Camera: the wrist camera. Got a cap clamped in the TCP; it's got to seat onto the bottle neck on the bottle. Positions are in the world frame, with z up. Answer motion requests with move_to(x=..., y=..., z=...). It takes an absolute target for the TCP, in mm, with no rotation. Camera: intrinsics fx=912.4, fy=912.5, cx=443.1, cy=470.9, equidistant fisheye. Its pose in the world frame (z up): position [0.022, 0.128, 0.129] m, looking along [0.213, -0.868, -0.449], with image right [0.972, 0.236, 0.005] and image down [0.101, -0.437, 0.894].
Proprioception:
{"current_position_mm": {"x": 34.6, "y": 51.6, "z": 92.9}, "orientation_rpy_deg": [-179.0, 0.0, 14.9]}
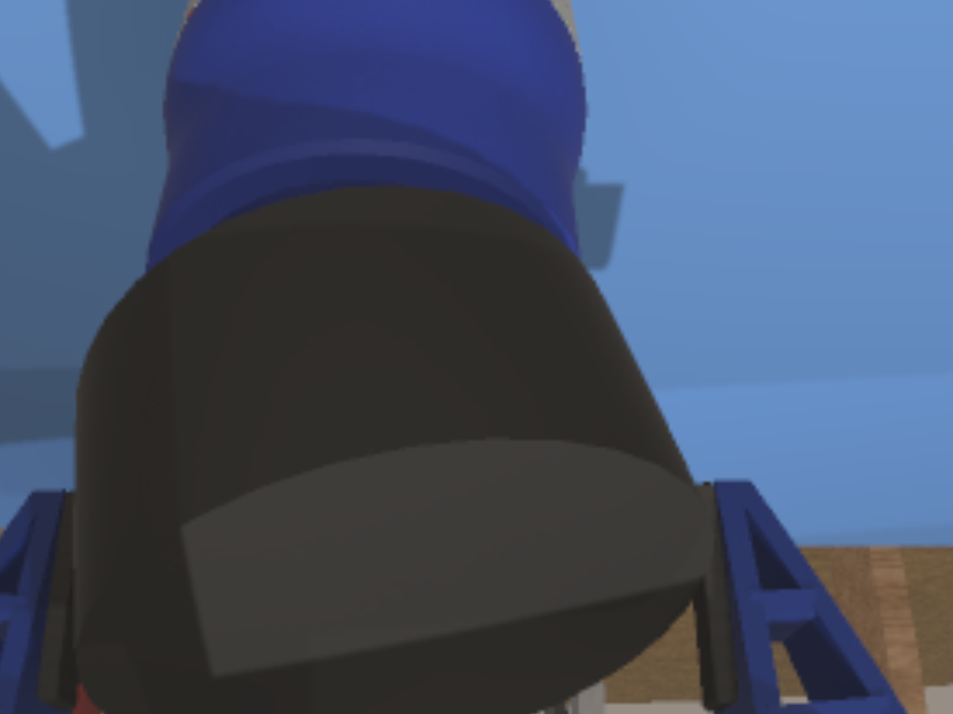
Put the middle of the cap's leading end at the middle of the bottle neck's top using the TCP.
move_to(x=35.8, y=47.6, z=76.8)
